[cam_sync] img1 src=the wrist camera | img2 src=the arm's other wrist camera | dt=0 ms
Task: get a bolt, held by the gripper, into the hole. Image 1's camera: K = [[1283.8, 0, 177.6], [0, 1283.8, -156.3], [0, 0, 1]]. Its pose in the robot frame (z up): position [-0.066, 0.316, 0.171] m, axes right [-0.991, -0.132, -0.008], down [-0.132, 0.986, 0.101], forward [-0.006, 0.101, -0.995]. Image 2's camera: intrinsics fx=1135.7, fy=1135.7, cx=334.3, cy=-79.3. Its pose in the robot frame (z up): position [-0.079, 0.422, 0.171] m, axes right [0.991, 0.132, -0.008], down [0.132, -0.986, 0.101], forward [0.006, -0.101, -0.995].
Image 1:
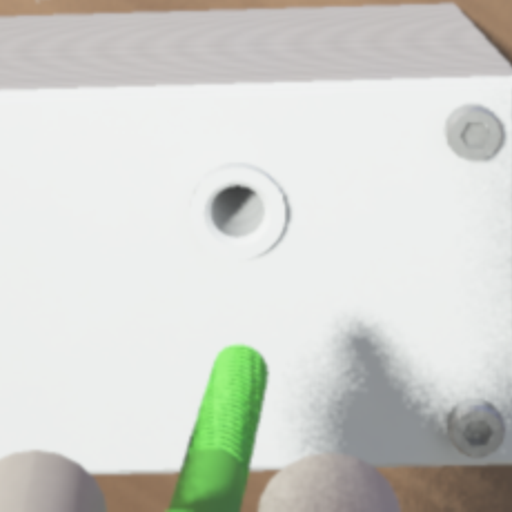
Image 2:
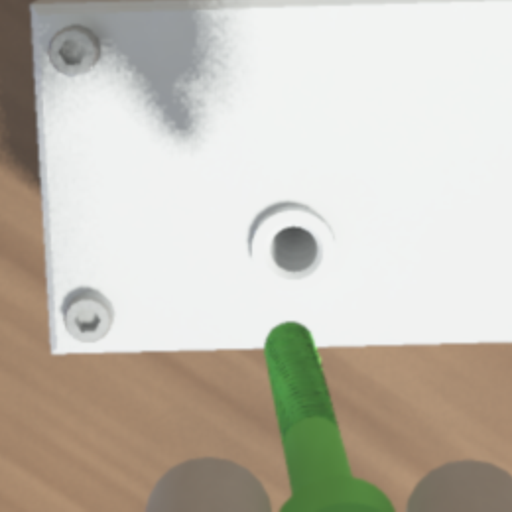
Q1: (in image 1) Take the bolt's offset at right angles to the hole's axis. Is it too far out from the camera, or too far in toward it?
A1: Too far out from the camera, 2.3 mm.

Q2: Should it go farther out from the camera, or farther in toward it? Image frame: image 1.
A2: Farther in toward the camera, 2.3 mm.

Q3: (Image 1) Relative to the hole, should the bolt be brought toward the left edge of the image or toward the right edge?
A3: It should be brought toward the right edge.

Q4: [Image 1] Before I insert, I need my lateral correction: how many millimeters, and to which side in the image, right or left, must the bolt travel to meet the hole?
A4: 1.0 mm, right

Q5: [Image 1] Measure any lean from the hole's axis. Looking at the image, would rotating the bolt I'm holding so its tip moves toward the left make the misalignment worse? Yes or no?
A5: No
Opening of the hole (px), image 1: [237, 213]
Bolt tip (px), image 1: [241, 370]
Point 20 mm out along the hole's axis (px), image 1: [246, 298]
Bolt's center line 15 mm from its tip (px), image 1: [216, 466]
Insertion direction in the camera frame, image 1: [0.01, -0.10, 0.99]
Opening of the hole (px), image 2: [293, 251]
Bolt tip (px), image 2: [288, 343]
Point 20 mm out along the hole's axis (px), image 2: [285, 326]
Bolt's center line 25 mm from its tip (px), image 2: [327, 508]
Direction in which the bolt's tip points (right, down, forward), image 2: [-0.16, -0.13, 0.98]
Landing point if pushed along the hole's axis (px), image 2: [300, 232]
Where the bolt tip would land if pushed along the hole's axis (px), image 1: [230, 235]

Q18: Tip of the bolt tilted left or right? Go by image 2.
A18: Left

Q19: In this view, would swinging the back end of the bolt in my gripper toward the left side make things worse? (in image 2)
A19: No
